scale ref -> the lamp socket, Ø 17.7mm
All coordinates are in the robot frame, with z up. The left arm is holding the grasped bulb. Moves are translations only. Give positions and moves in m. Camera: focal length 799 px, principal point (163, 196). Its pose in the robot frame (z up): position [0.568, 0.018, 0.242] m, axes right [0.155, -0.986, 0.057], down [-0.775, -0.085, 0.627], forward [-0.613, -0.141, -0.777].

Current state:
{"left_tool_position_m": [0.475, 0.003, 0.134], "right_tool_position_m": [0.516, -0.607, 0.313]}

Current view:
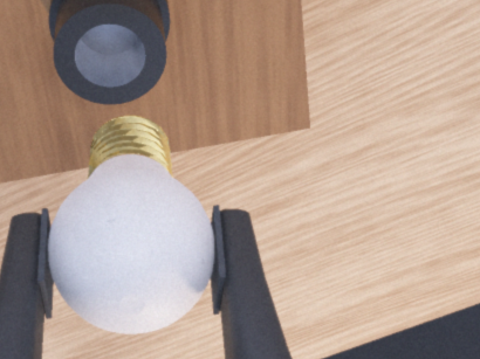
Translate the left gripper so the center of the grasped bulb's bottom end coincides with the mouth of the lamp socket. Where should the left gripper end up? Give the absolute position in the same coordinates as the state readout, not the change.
[0.474, 0.007, 0.094]
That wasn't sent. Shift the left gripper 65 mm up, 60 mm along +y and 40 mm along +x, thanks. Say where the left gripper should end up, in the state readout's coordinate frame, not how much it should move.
[0.515, 0.063, 0.199]
